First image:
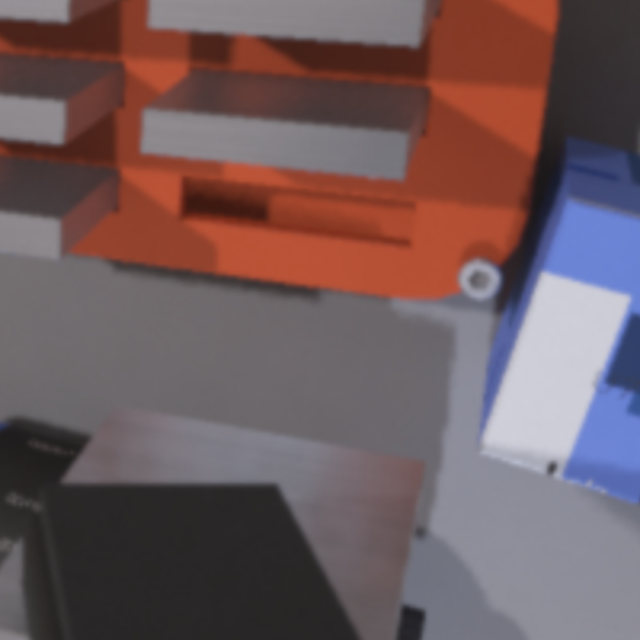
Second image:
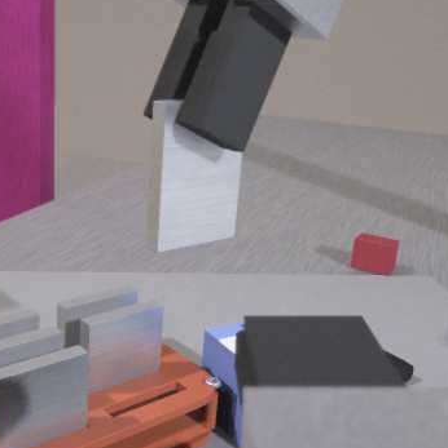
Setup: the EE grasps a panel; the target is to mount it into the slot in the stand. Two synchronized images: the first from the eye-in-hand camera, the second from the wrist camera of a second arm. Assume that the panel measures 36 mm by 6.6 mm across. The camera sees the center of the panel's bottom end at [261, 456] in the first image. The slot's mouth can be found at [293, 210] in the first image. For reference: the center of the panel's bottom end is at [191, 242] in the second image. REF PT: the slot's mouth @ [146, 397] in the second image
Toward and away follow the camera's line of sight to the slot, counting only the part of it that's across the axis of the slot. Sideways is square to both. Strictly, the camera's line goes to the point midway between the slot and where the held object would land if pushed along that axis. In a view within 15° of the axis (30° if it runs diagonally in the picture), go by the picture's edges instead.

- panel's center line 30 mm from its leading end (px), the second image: [197, 160]
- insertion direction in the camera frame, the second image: [-0.06, 0.95, 0.31]
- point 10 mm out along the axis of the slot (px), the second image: [147, 375]
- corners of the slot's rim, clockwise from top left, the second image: [102, 407], [176, 380], [188, 388], [113, 416]
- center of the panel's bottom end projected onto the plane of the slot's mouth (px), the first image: [338, 280]
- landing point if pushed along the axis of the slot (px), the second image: [179, 404]
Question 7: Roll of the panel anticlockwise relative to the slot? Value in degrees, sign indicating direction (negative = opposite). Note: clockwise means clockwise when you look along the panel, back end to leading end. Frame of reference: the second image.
0
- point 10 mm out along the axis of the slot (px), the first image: [283, 227]
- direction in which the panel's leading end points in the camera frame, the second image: [-0.06, 0.95, 0.31]
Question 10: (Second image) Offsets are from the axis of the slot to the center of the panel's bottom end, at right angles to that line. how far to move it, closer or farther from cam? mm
farther, 3.2 mm
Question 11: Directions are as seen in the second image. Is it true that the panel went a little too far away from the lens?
No
